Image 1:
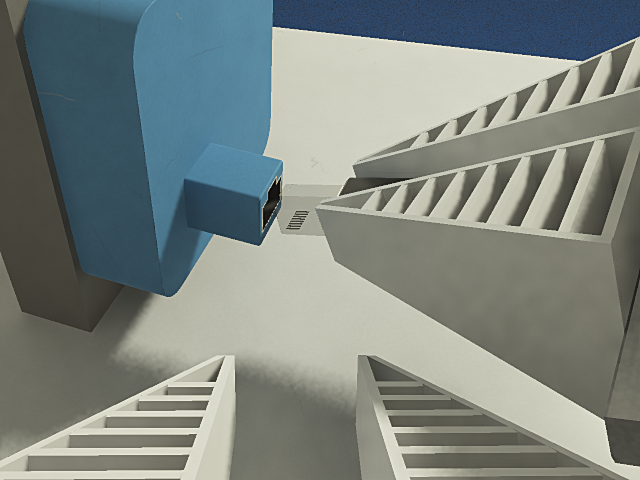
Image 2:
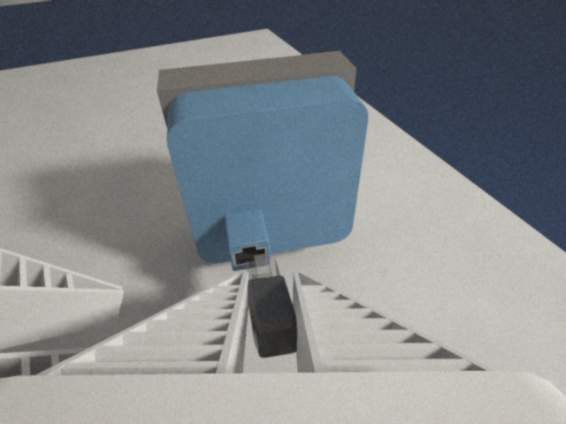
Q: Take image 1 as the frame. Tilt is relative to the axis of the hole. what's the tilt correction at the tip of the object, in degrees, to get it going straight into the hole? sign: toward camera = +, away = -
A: +12°

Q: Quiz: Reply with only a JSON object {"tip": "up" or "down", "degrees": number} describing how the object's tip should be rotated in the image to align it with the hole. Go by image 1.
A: {"tip": "up", "degrees": 11}

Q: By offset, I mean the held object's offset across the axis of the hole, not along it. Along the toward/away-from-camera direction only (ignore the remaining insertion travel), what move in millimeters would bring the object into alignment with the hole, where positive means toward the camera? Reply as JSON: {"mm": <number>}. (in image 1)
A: {"mm": 5}

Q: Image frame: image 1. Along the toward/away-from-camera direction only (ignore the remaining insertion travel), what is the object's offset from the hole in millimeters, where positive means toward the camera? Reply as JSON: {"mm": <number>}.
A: {"mm": -5}

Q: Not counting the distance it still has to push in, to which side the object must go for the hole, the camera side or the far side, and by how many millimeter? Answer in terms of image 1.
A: To the camera side, 5 mm.
